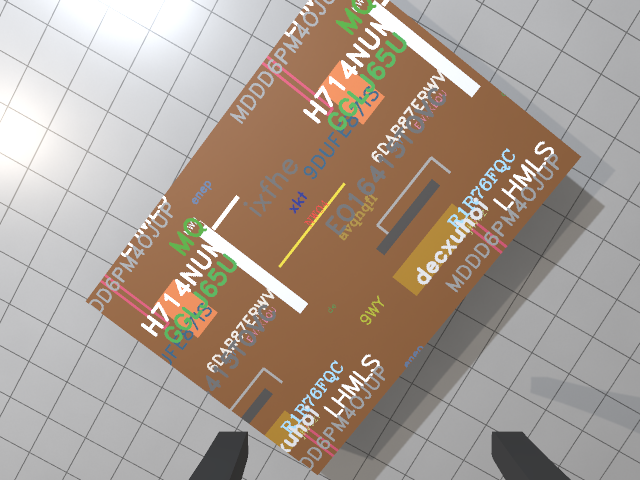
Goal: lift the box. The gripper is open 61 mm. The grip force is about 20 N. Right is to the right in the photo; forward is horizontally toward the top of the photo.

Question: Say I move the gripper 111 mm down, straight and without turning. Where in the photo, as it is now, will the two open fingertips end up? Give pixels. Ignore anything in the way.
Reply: (285, 324) and (414, 324)

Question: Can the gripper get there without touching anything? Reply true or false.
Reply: false
